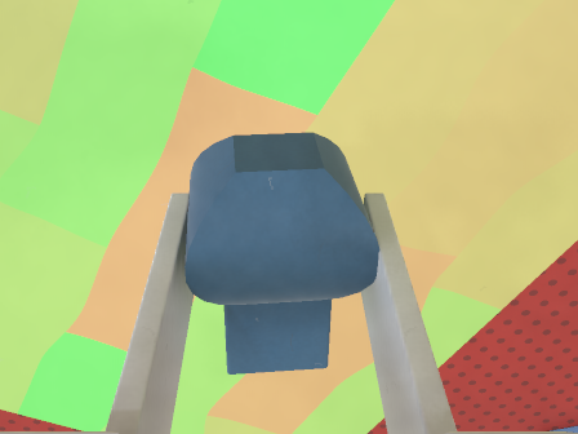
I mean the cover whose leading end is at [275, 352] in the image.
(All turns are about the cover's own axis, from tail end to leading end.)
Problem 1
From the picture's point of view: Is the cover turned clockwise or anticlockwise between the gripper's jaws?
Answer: Anticlockwise
